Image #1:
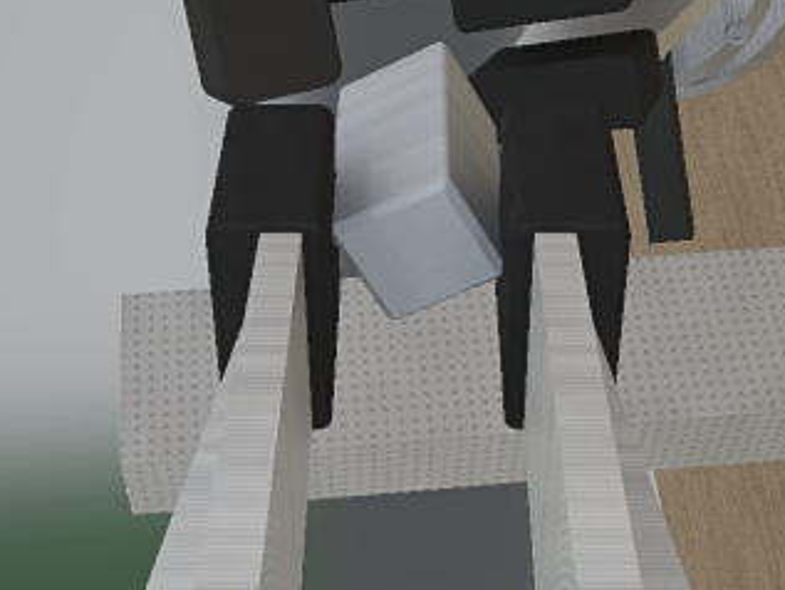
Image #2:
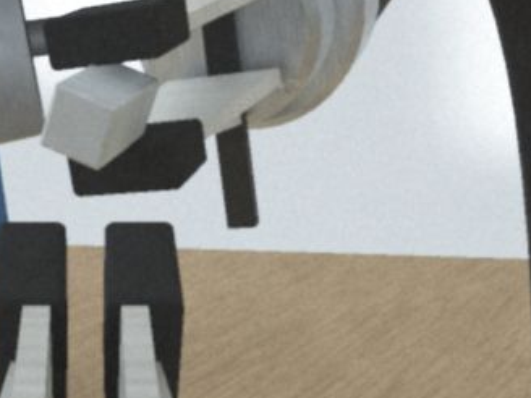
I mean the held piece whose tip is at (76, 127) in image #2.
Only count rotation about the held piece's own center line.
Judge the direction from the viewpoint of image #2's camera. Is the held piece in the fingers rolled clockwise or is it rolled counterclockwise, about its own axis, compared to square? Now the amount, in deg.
28° clockwise
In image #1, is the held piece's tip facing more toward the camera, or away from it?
away
